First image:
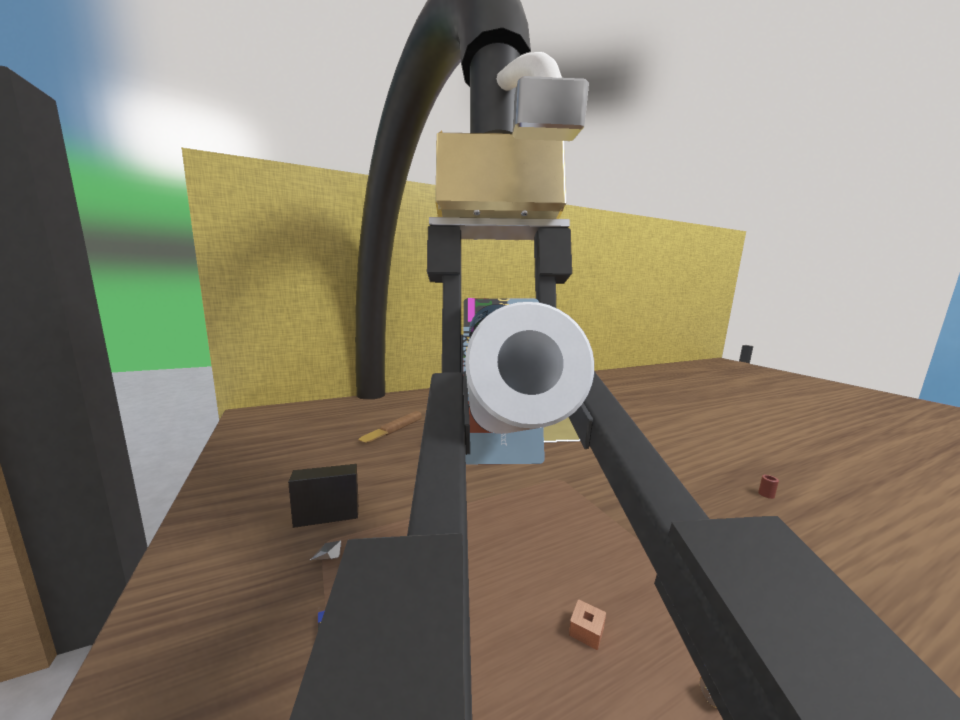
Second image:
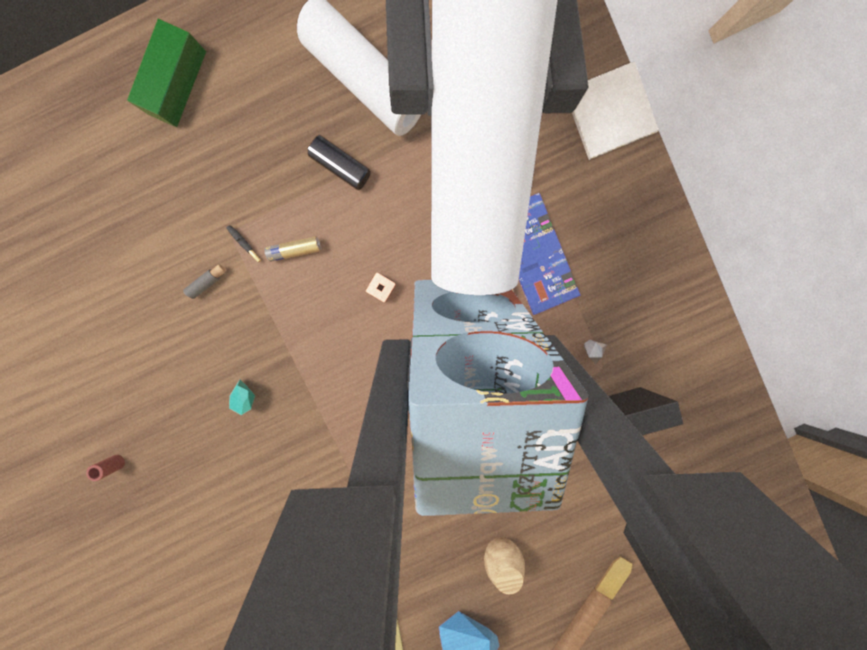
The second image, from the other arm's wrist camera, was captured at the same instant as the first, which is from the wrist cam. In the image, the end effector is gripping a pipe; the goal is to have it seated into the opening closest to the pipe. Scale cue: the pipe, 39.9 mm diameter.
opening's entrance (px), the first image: (499, 402)
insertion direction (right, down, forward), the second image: [0.01, 0.90, 0.44]
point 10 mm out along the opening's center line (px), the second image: (473, 285)
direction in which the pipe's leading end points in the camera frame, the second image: [-0.01, 0.88, 0.48]
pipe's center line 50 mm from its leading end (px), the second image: (482, 157)
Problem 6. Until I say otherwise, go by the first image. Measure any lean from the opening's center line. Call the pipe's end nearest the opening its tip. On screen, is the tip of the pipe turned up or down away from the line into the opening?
down
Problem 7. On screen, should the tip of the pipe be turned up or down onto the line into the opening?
up
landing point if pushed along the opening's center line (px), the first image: (499, 402)
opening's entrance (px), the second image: (473, 304)
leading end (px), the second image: (474, 277)
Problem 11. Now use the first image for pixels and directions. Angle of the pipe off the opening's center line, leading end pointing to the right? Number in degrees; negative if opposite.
1
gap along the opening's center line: 14 mm
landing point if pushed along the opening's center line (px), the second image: (473, 304)
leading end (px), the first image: (501, 401)
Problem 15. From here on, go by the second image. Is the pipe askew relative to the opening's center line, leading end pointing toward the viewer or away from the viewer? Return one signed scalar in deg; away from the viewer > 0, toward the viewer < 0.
2
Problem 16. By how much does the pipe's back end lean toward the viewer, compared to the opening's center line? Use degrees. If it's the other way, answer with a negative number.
2
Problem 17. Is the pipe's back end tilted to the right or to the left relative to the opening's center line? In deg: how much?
right, 1°
